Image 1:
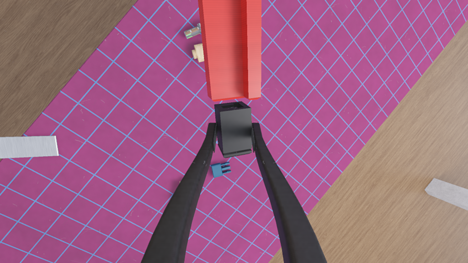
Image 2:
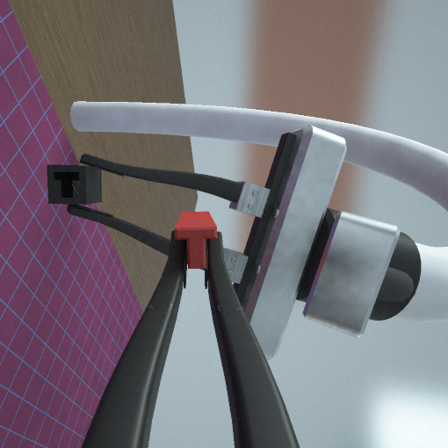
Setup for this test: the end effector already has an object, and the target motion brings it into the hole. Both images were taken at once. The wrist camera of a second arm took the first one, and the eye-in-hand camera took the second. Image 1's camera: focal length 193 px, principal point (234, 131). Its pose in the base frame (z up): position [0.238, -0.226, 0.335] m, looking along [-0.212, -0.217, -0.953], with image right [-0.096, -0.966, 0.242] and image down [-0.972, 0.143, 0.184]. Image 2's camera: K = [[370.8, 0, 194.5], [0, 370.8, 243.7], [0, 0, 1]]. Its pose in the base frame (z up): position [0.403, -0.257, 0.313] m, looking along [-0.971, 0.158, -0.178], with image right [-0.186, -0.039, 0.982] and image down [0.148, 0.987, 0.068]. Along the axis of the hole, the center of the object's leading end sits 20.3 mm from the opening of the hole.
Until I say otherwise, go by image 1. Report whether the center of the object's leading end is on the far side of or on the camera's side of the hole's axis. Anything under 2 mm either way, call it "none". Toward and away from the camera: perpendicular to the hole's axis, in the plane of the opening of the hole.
camera's side
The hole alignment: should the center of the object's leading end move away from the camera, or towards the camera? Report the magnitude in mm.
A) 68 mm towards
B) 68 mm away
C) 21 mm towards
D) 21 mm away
B
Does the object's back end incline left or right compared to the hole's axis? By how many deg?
right, 0.1°
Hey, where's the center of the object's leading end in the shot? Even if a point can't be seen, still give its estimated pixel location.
(231, 97)
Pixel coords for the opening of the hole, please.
(231, 106)
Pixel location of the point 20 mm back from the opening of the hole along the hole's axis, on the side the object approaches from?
(229, 73)
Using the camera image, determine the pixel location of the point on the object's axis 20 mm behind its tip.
(226, 15)
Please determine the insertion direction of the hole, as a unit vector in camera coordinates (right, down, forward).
[0.05, 0.92, 0.38]
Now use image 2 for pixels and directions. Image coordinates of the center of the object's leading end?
(195, 224)
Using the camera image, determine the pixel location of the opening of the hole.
(66, 184)
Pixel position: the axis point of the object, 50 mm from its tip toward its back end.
(196, 241)
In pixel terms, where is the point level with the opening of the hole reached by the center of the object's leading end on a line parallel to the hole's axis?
(195, 220)
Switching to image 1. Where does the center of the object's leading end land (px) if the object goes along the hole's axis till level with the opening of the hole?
(235, 160)
